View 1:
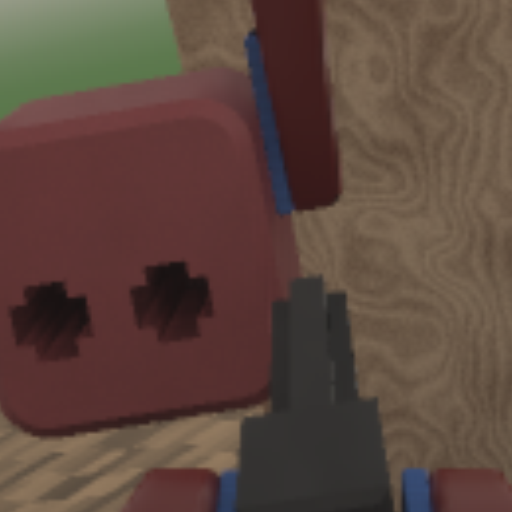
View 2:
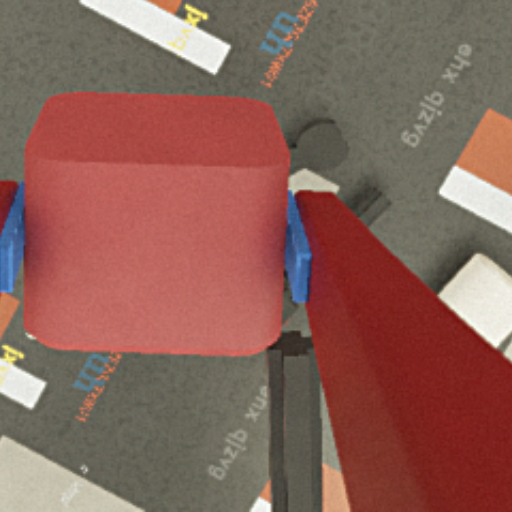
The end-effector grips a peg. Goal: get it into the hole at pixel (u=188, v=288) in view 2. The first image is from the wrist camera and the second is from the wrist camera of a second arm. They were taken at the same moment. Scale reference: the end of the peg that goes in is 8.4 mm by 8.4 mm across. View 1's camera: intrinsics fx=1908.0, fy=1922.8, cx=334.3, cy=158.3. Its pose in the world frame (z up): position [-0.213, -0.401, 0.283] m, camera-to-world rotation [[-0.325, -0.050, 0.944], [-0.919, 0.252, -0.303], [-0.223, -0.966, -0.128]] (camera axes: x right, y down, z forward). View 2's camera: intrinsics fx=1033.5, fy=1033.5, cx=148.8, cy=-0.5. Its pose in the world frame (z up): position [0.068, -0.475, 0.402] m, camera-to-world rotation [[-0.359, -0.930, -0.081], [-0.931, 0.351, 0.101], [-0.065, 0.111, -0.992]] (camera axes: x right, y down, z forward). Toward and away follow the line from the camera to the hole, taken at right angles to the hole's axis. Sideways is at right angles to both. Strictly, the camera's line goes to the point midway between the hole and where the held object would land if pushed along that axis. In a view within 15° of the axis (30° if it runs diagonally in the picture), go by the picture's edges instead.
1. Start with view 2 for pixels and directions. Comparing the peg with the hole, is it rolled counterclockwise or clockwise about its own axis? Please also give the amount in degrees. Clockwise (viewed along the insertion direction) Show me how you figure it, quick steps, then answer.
Across its tip, its midline runs from x=266, y=344 to x=317, y=341
Matched to the hole, that would run from x=266, y=344 to x=317, y=342
So it's rolled about 2° clockwise
Answer: 2 degrees clockwise

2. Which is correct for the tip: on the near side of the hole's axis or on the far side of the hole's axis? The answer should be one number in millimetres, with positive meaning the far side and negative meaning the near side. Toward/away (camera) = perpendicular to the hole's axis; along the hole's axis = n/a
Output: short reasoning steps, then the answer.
View 2: tip at x=292, y=343, hole at x=188, y=288
View 1: tip at x=311, y=312, hole at x=172, y=302
Let g be the gap along the axis, d the offset away from view 2's camera, and s the offset to the right in view 2
s ≈ 17.2 mm
In view 2 it looks 7.9 mm out along the axis: 0.91 g - 0.41 d + 0.02 s = 7.9
In view 1 it looks -6.2 mm out along the axis: 0.29 g + 0.7 d - 0.65 s = -6.2
Solving: g = 9.7 mm, d = 3.1 mm
Answer: 3.1
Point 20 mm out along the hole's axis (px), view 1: x=148, y=349
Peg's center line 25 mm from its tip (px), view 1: x=314, y=374
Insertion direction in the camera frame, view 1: [0.05, -0.18, 0.98]
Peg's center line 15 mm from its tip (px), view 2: x=294, y=428
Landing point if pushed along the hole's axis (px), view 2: x=295, y=287
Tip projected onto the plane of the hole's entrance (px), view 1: x=316, y=291
